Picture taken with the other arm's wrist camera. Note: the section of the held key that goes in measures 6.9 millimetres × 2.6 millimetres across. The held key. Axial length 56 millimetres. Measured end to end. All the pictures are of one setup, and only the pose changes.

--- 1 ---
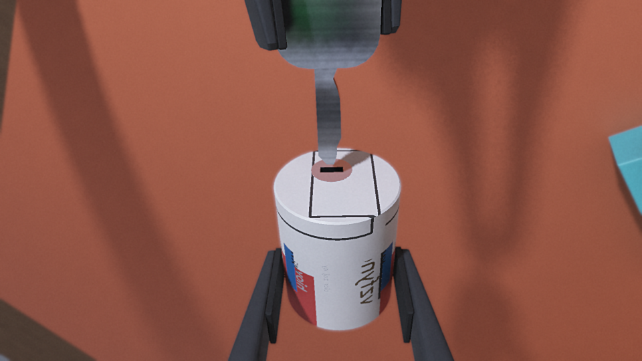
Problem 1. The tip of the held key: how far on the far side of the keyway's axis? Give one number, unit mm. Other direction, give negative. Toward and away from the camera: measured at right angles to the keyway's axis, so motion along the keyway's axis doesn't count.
-3.1
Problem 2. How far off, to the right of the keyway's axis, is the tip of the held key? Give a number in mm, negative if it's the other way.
-0.3
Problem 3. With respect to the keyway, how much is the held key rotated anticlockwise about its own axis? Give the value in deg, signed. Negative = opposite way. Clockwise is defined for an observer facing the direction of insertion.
-1
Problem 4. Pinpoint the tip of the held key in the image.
(330, 162)
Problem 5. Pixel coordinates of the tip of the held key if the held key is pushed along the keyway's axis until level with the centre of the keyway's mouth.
(330, 175)

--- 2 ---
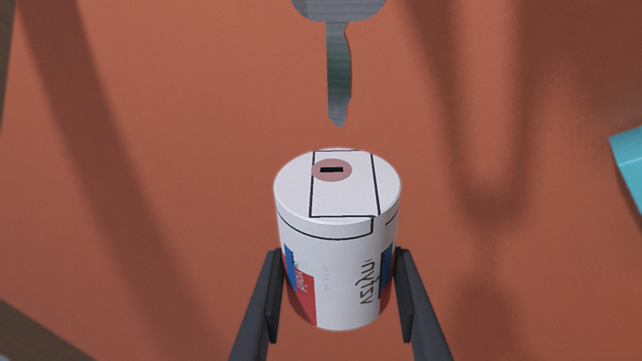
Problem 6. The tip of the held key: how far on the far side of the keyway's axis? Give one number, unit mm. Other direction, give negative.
3.7
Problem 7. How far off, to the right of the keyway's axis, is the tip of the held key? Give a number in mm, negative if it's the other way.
2.9
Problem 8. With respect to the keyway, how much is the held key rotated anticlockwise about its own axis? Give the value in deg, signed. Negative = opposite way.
-12
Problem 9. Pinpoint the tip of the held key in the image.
(340, 125)
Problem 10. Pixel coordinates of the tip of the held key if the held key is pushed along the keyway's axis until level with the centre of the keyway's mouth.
(340, 163)

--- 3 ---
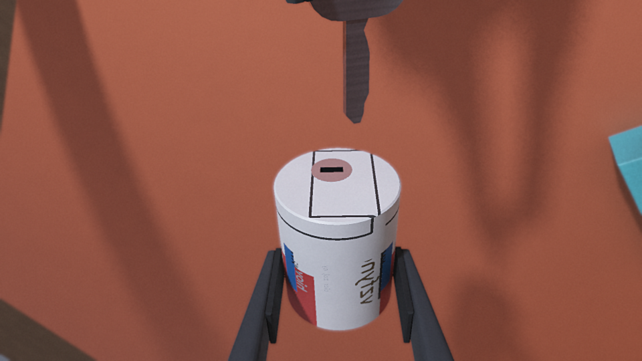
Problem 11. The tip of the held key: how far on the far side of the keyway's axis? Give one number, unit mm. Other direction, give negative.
1.5
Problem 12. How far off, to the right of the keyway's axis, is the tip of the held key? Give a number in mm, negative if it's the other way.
7.3
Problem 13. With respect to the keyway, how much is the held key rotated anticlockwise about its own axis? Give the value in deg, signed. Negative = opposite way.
18
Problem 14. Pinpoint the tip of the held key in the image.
(355, 121)
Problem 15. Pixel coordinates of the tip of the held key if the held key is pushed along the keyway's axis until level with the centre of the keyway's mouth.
(355, 166)

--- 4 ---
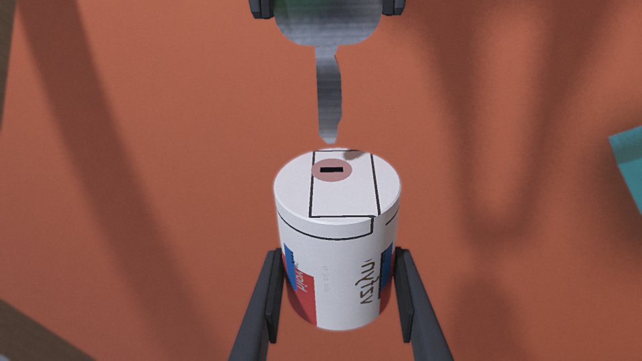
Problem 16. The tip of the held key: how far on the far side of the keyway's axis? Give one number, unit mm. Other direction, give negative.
0.0
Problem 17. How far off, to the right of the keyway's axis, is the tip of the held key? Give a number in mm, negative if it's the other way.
0.0
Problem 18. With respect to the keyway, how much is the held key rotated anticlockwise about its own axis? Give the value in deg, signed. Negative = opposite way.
0
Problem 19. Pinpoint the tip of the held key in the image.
(330, 141)
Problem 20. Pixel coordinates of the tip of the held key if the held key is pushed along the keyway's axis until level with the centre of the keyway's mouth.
(331, 169)

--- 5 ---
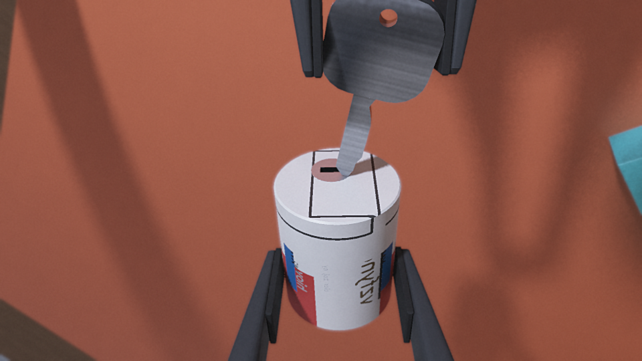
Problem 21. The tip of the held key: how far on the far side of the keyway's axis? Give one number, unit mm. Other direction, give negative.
-2.5
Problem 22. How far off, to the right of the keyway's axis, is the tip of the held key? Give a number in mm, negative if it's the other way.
4.3
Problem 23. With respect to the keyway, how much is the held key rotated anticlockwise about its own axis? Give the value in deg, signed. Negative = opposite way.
-10
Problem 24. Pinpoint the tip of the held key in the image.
(345, 172)
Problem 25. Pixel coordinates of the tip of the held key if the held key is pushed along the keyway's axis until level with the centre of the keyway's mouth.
(345, 174)

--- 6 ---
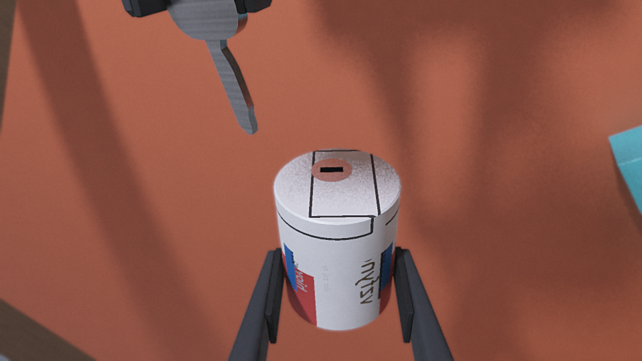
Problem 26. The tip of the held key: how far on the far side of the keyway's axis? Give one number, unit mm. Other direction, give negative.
5.6
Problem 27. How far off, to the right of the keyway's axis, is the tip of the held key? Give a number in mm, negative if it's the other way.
-23.0
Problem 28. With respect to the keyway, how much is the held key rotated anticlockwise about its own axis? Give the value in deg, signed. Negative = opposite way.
-33
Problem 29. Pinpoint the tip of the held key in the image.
(253, 132)
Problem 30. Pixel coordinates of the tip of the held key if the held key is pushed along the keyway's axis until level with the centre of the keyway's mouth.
(257, 165)

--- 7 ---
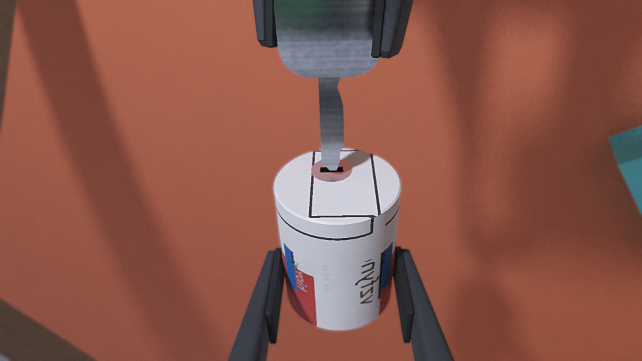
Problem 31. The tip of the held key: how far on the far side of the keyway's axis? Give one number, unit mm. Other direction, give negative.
-2.7
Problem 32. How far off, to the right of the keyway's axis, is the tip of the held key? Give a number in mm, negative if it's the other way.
0.5
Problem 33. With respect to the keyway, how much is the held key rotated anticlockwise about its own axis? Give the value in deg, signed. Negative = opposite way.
0
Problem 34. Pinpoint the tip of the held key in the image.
(333, 168)
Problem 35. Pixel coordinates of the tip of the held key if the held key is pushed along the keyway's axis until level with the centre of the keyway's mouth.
(333, 174)

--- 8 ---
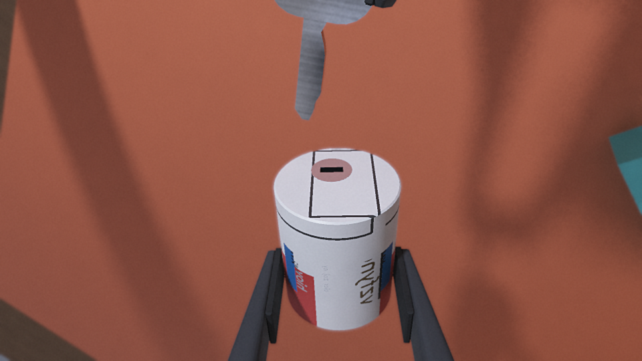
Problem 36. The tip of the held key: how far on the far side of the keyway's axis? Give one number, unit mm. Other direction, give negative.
3.5
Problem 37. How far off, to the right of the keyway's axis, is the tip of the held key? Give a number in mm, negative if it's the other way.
-7.0
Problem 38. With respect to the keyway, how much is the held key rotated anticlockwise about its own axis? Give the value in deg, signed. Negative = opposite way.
-9
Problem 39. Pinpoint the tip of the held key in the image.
(306, 117)
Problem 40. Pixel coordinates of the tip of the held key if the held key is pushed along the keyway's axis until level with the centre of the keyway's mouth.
(309, 164)
